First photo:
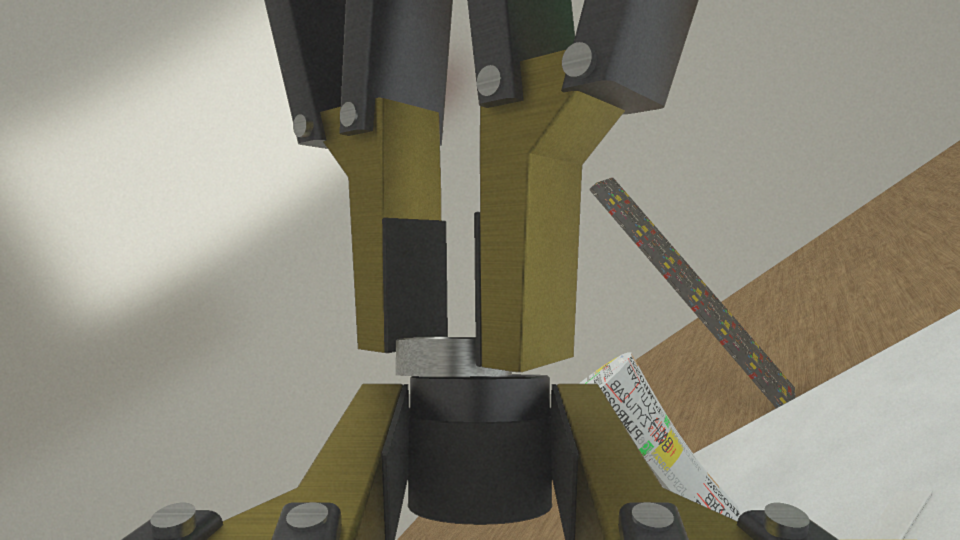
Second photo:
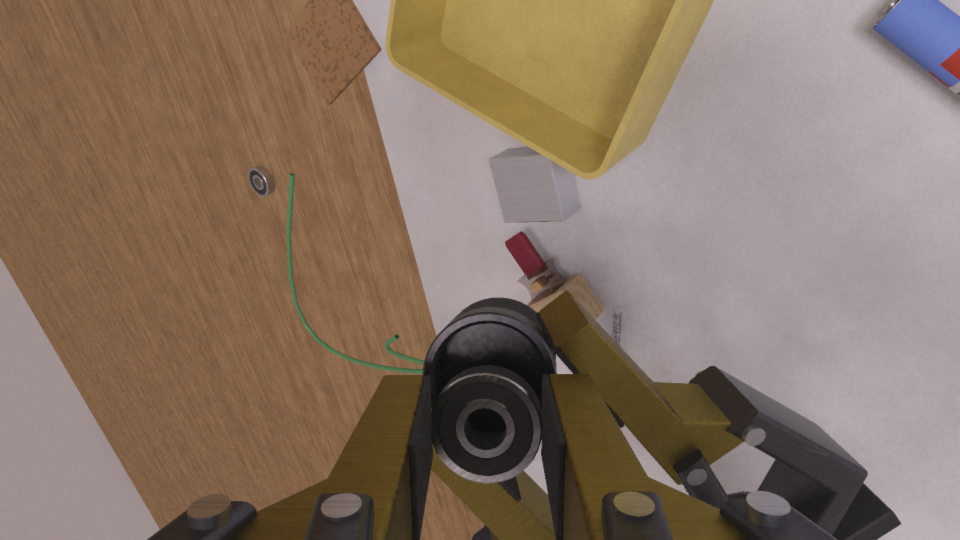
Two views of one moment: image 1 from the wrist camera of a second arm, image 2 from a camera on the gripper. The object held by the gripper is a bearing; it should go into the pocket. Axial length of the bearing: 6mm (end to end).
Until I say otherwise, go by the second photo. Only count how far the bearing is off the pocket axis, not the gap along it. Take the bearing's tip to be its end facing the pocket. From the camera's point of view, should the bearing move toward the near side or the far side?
Toward the near side.
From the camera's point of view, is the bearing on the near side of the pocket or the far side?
The far side.
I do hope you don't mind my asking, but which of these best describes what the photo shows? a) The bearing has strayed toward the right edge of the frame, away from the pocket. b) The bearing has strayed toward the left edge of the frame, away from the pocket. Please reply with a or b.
a
